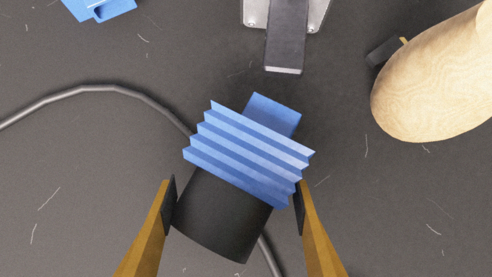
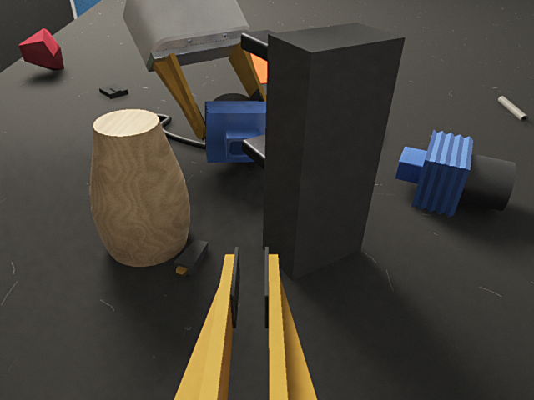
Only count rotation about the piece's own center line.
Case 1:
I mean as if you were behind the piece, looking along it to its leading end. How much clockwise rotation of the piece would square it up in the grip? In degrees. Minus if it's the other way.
4
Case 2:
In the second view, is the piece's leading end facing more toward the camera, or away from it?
Toward
